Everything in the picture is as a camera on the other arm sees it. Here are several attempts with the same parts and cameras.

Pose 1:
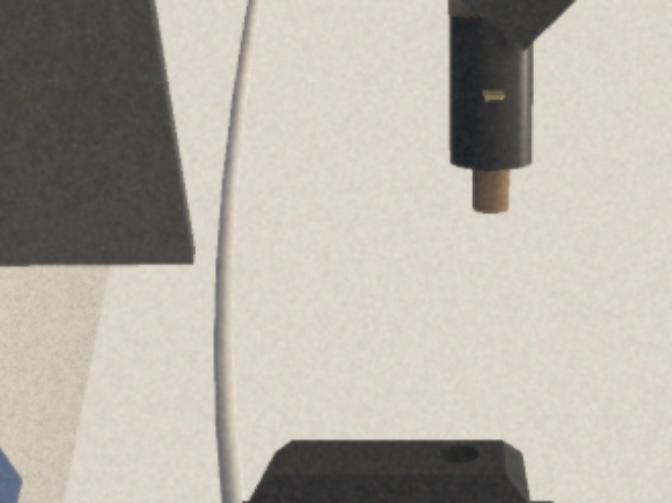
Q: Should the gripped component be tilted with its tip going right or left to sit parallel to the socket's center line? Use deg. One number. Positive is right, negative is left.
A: 0
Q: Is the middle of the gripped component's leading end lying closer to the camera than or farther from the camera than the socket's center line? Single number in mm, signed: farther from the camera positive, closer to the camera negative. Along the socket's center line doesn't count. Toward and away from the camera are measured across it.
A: -0.1
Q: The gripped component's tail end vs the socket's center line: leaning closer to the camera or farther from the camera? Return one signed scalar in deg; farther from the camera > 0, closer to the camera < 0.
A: -8
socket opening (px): [458, 454]
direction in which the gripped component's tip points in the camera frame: [0.00, 0.98, 0.19]
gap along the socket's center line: 25.2 mm

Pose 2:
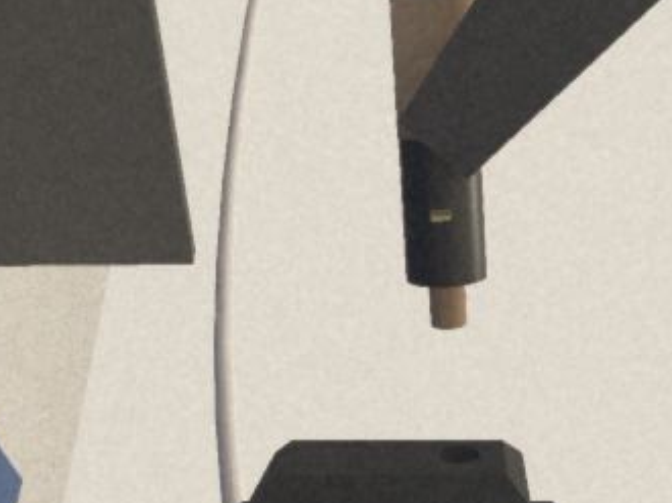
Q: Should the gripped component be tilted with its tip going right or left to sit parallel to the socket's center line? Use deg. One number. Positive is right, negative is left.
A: -3
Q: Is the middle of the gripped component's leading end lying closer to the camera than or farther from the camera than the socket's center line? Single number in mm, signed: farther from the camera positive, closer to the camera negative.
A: 0.4
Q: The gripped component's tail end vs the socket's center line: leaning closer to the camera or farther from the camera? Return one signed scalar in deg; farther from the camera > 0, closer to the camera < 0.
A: -2
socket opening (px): [458, 454]
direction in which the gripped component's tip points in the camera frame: [0.05, 1.00, 0.08]
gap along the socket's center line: 13.3 mm

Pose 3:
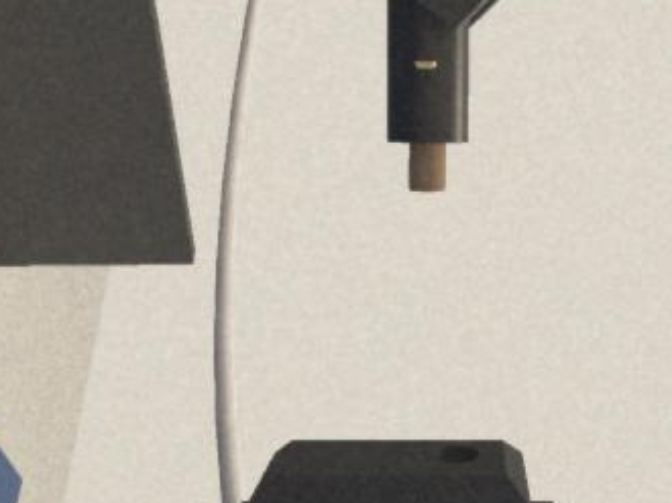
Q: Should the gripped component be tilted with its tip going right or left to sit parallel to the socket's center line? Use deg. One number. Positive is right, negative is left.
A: 1
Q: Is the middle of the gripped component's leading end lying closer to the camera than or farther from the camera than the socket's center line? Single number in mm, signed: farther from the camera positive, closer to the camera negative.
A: 0.1
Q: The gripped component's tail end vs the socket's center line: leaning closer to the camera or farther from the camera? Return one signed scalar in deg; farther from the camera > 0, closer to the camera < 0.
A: 0
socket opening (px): [458, 454]
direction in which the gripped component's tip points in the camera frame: [-0.01, 1.00, 0.04]
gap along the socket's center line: 27.1 mm

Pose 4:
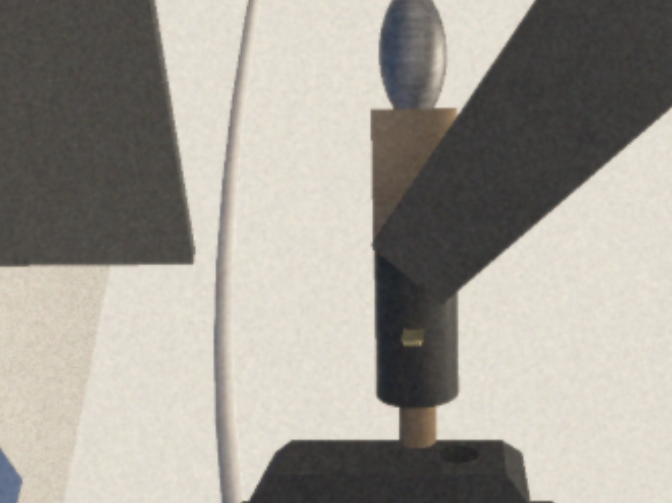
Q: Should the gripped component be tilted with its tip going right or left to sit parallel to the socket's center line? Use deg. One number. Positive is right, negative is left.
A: -1
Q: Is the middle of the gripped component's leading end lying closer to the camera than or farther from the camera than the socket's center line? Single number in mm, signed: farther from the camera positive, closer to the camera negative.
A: -1.5
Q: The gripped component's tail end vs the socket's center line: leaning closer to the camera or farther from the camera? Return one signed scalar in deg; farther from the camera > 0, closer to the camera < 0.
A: -1
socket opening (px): [458, 454]
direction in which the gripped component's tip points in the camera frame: [0.01, 1.00, 0.06]
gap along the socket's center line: 2.0 mm

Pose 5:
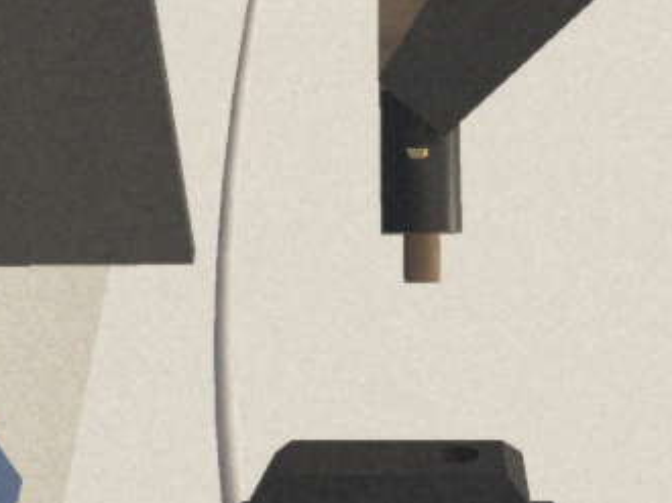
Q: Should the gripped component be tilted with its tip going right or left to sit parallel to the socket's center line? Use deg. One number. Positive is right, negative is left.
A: -1
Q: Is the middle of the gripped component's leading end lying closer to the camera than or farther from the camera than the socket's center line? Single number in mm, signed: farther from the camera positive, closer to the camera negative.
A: -1.1
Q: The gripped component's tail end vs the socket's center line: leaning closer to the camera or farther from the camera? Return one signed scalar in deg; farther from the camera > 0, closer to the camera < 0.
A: 11
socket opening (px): [458, 454]
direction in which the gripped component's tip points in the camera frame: [0.03, 0.99, -0.15]
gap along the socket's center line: 17.9 mm

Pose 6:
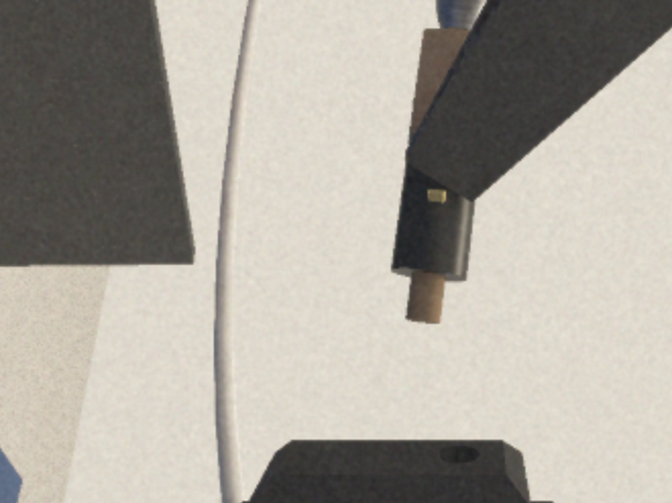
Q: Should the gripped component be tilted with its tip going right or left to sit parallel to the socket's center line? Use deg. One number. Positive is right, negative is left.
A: 7
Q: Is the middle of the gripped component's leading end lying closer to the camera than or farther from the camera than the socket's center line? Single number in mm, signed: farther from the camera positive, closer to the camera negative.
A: 3.3
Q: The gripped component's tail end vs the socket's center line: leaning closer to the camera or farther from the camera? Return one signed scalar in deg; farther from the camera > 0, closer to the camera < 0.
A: 19
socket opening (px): [458, 454]
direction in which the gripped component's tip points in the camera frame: [-0.11, 0.95, -0.29]
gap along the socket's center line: 12.8 mm

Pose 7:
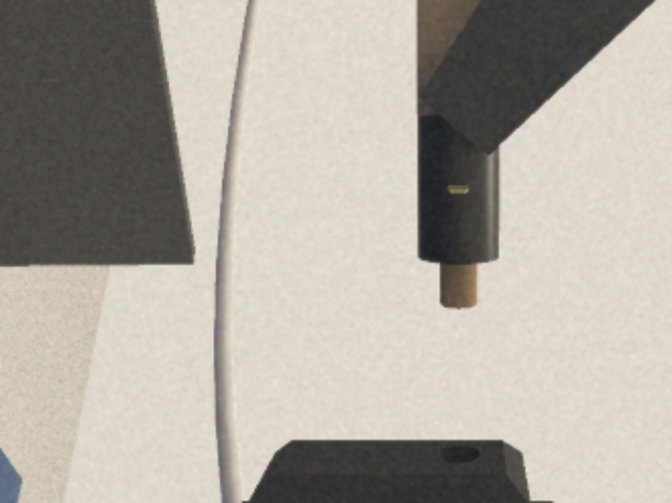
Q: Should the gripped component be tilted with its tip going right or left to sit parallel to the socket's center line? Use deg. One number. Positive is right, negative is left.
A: 0
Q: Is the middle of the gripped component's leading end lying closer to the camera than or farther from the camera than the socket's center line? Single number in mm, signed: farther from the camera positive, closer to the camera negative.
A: 0.0
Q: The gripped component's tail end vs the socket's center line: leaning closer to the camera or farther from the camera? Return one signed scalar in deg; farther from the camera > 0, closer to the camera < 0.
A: 0
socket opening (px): [458, 454]
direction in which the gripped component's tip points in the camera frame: [0.00, 1.00, 0.04]
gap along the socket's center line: 15.4 mm
